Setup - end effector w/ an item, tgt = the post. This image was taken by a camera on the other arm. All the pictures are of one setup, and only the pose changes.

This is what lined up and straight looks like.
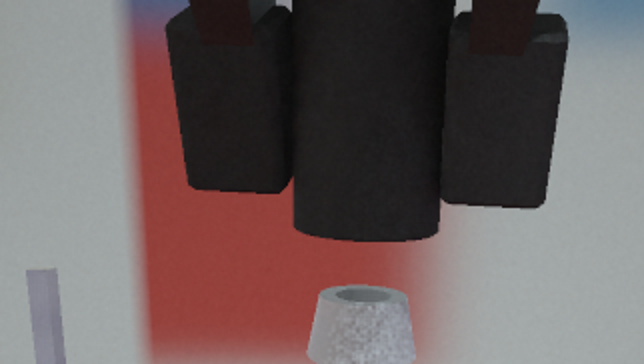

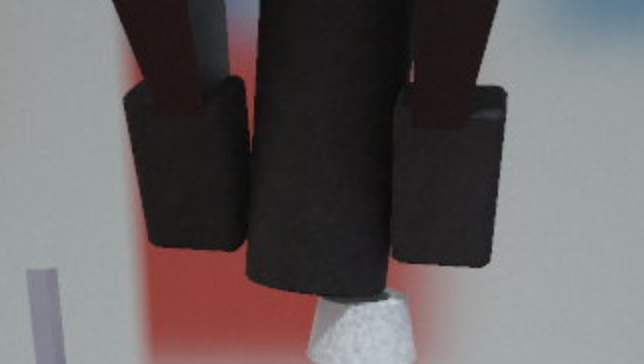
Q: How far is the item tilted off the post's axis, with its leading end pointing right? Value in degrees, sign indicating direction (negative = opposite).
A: -4

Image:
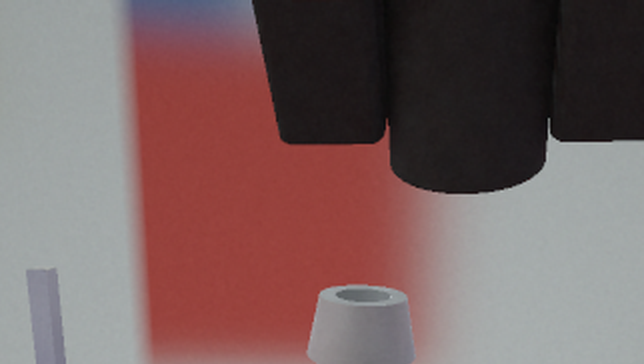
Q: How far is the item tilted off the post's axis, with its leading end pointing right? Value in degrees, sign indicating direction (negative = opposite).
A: 5

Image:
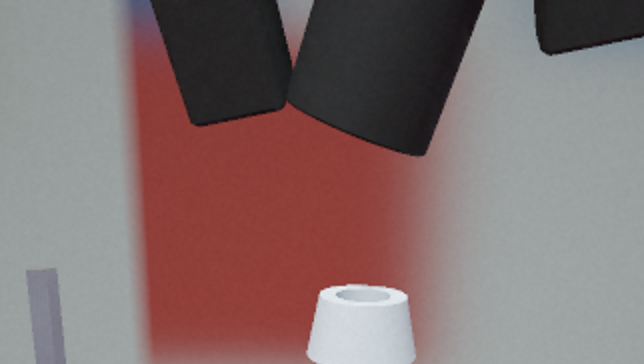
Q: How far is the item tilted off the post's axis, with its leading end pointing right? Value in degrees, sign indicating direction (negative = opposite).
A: -18
